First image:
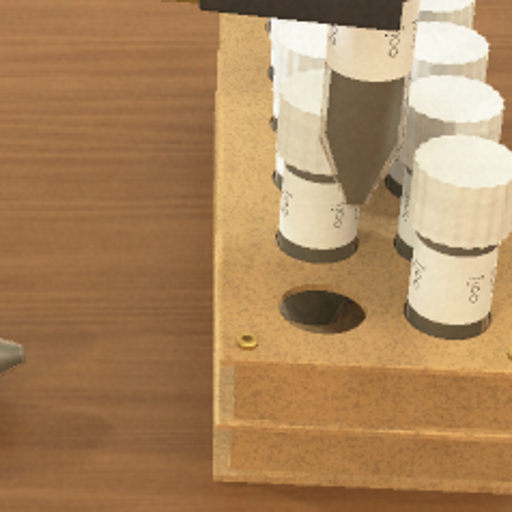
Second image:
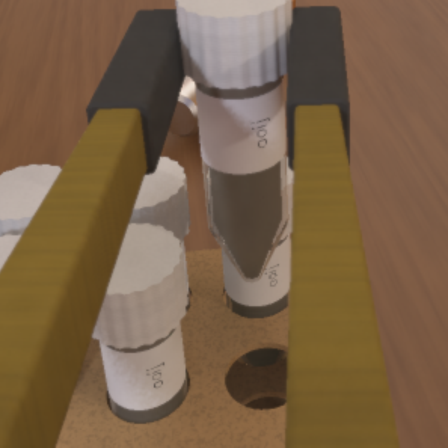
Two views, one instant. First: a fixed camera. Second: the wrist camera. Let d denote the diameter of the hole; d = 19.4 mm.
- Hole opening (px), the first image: (322, 308)
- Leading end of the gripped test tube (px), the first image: (354, 204)
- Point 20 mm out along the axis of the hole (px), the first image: (329, 231)
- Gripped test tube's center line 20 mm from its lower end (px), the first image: (362, 122)
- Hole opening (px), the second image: (265, 374)
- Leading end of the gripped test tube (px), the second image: (251, 275)
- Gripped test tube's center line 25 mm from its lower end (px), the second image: (246, 185)
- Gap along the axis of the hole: 26.1 mm
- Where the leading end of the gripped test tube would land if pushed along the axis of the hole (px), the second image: (257, 358)
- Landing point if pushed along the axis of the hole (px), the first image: (344, 305)
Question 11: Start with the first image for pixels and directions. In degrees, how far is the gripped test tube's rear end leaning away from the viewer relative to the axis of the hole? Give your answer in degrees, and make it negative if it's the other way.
0
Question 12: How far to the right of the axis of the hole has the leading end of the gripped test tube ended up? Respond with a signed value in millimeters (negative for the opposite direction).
4.7
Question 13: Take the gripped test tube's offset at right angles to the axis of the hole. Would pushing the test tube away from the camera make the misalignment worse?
Yes
